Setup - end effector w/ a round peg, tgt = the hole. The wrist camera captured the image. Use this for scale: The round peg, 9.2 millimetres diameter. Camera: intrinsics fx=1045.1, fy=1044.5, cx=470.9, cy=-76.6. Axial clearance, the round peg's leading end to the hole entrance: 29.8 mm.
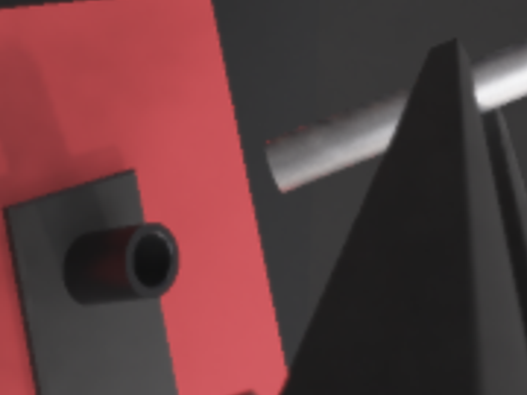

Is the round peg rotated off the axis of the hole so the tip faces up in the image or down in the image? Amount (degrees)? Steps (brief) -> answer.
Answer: Tip at x=273, y=167
30 mm back along its center line: x=434, y=103
If it were straight, that would be at x=419, y=141
The difference has a component of 39.8 px up in the image
At about 5.96 px/mm, that's 39.8 / 5.96 = 6.7 mm
Its tail end leans asin(6.7 / 30) = 13° that way, so its tip points down in the image
=> 13° down
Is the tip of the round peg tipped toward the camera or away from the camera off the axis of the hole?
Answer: Toward
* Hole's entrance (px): x=153, y=259
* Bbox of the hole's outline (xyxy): [134, 233, 172, 286]
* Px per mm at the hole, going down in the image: 5.6
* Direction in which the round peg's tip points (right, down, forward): [-0.93, 0.34, -0.15]
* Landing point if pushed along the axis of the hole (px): x=147, y=189
